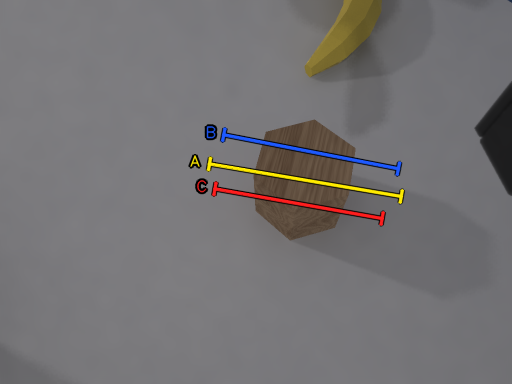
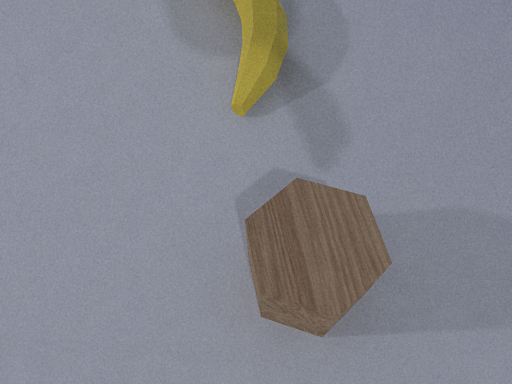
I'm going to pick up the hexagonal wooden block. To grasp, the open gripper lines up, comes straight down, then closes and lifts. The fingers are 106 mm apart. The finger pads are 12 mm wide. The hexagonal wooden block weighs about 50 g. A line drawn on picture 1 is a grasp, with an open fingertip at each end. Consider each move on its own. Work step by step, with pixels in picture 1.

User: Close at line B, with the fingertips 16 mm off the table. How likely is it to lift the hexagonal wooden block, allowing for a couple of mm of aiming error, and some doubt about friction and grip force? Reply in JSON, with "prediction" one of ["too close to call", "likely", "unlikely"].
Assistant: Open fingertips: (223, 134) and (398, 168)
Way in: clear.
The fingers overlap it by 27 mm from their tips.
They only catch its edge, so the first finger pushes it aside.
Answer: {"prediction": "unlikely"}

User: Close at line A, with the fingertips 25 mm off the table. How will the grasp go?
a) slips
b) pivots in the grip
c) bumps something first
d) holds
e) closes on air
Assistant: Open fingertips: (209, 163) and (401, 196)
Way in: clear.
The fingers overlap it by 18 mm from their tips.
Width at the pads: 47 mm
Once gripped, the pads press on it head-on.
Weight: about 50 g
Center of mass: (301, 181), 1 mm horizontally from the middle of where it's gripped
The pads can hold that.
Answer: d
